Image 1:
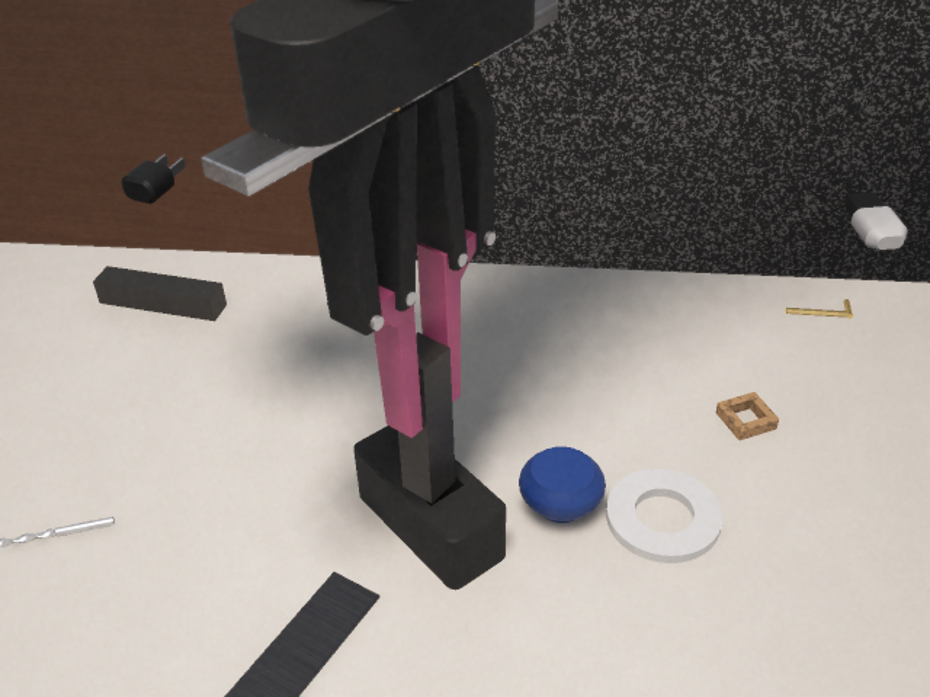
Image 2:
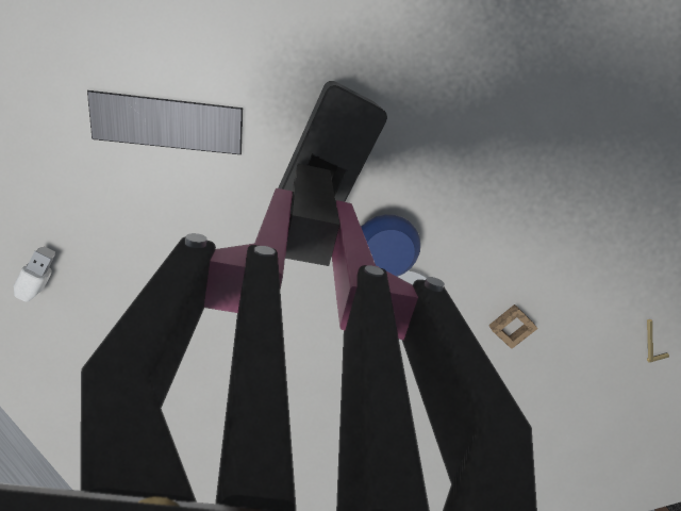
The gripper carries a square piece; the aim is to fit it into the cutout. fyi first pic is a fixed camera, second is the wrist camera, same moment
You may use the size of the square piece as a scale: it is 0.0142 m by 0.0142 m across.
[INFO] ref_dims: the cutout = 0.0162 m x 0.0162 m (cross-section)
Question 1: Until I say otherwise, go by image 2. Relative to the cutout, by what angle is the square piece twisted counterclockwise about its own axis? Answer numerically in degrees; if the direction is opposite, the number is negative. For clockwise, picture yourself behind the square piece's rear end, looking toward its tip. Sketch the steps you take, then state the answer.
Across its tip, its midline runs from (294, 179) to (326, 185)
Matched to the cutout, that would run from (295, 175) to (325, 189)
So it's rolled about 13° counterclockwise
Final answer: +13
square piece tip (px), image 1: (429, 483)
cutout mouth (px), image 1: (434, 482)
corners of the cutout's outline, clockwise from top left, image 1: (405, 480), (438, 460), (464, 484), (430, 504)
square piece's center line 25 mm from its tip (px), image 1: (426, 436)
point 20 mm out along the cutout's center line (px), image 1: (432, 445)
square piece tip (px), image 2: (310, 182)
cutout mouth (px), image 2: (321, 179)
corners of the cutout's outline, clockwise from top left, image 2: (312, 155), (346, 170), (330, 202), (297, 188)
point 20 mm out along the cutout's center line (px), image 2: (322, 192)
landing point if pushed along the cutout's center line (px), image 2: (310, 180)
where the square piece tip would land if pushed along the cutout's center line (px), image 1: (429, 491)
